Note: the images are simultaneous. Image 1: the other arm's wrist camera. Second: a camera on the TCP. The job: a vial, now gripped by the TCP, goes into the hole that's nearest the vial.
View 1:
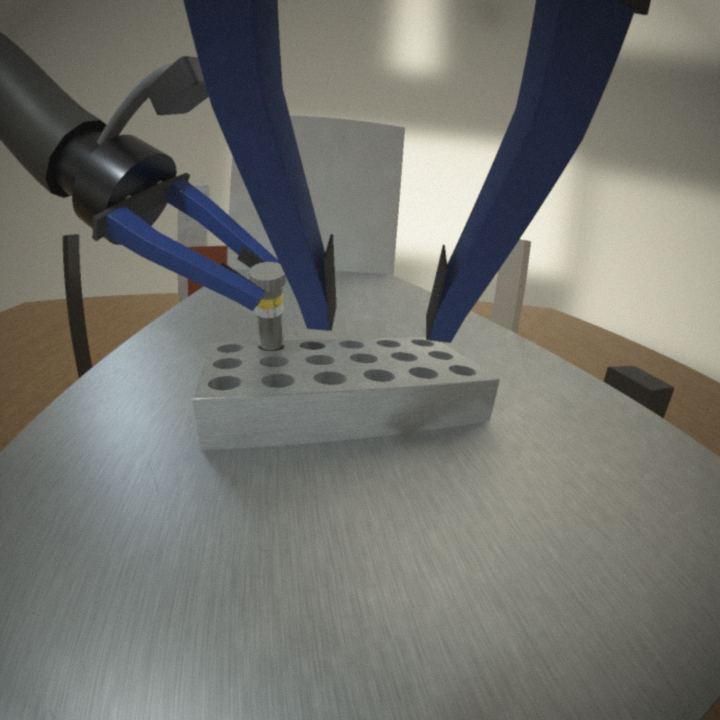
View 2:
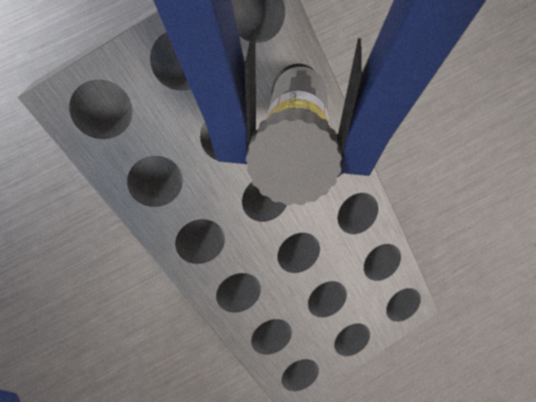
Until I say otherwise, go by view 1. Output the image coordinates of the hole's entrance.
[271, 346]
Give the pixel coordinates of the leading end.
[271, 342]
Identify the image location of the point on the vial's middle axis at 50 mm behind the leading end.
[268, 289]
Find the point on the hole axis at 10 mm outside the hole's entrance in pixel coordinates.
[271, 334]
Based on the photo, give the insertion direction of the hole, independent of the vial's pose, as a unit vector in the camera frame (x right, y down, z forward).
[-0.07, 0.94, 0.34]
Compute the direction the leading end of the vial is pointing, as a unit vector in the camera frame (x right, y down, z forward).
[-0.11, 0.72, 0.69]
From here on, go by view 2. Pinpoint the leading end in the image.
[300, 92]
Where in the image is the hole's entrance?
[296, 91]
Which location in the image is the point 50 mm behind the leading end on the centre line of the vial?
[295, 143]
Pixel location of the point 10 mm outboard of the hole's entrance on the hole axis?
[306, 95]
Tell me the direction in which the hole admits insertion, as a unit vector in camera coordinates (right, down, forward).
[-0.30, -0.37, 0.88]
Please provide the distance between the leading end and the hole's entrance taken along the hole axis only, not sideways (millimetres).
3.9 mm
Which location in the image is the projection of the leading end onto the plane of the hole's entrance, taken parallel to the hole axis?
[296, 91]
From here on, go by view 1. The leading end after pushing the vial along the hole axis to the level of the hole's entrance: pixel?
[271, 346]
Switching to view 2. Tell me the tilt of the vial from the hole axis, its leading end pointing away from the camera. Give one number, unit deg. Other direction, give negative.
18
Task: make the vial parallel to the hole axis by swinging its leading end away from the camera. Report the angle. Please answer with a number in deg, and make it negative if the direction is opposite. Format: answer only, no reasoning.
-18
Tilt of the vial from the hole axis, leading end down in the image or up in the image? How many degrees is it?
up, 16°
